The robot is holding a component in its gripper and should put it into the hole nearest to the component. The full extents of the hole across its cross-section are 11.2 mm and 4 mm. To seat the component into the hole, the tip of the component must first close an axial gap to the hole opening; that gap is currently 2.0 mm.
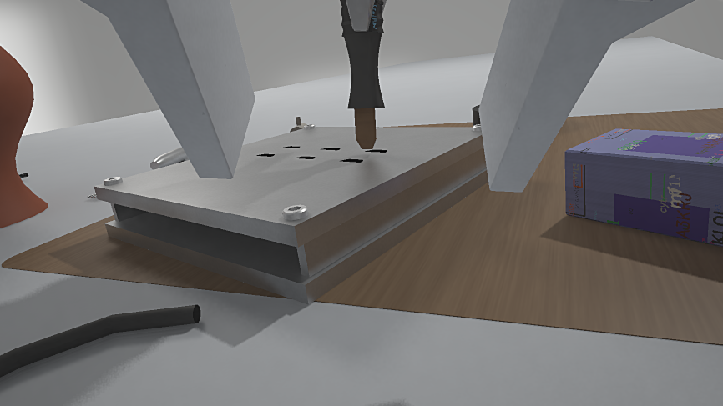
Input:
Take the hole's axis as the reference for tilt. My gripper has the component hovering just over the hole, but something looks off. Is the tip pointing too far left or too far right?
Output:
Too far left.
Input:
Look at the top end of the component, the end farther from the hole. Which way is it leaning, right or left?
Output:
Right
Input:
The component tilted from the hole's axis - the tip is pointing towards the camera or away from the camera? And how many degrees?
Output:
6° towards
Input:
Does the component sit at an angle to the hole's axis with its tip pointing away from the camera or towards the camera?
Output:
Towards
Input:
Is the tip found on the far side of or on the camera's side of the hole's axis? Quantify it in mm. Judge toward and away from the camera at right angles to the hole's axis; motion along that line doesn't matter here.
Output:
3.5 mm to the camera's side
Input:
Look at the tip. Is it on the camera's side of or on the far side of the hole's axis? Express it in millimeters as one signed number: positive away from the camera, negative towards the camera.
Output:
-3.5
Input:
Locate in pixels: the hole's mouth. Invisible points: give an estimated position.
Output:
[377, 150]
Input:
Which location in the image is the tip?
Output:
[367, 149]
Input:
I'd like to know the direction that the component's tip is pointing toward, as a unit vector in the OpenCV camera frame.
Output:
[0.04, 0.99, 0.15]
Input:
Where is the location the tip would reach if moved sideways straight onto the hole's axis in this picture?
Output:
[376, 146]
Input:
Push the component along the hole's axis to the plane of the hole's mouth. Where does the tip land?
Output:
[368, 153]
